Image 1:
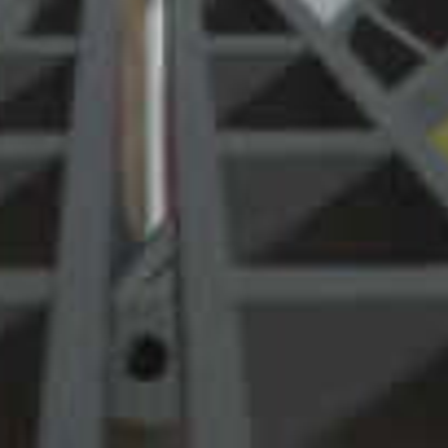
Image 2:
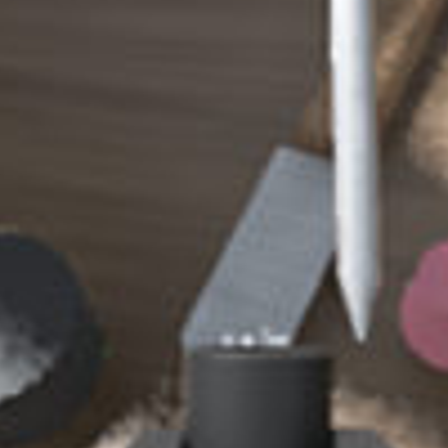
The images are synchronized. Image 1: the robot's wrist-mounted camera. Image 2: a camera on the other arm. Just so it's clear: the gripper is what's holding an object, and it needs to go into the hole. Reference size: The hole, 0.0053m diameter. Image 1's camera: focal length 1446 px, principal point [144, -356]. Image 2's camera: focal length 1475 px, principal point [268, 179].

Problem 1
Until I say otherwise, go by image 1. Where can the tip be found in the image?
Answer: [143, 242]

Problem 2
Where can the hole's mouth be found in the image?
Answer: [145, 357]

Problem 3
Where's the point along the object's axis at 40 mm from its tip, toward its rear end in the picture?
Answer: [142, 19]

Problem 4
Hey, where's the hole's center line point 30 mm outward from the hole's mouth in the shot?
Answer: [140, 191]

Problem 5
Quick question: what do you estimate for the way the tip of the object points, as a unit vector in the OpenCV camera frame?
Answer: [0.00, 0.80, 0.60]

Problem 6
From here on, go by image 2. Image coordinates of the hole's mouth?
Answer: [259, 349]

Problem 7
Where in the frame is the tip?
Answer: [362, 339]

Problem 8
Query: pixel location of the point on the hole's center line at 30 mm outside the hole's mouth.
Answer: [262, 40]

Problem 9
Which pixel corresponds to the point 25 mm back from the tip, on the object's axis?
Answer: [354, 65]

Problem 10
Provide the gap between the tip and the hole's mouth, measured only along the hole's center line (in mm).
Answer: 1 mm

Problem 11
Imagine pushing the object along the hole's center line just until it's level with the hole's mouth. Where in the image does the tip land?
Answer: [362, 356]

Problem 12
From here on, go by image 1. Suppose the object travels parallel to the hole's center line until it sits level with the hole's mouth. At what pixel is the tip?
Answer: [143, 250]

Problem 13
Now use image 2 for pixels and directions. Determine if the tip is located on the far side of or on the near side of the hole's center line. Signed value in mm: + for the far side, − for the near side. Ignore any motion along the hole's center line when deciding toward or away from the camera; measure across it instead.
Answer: -9

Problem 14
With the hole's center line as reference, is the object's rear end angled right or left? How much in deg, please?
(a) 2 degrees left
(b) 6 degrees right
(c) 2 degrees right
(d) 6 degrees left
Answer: a

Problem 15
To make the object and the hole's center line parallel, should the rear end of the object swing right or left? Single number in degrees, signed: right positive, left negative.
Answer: 2
